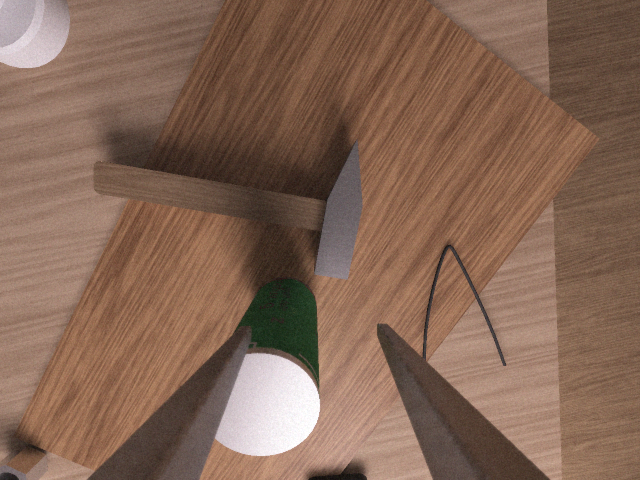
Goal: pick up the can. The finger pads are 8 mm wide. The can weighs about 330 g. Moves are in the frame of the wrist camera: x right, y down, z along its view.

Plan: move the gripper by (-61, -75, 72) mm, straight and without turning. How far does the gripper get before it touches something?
All the way

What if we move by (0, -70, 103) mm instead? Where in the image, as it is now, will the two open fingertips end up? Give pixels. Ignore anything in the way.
(282, 217) and (351, 216)

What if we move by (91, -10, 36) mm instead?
(401, 296) and (497, 294)

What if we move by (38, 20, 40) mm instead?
(322, 337) and (417, 335)
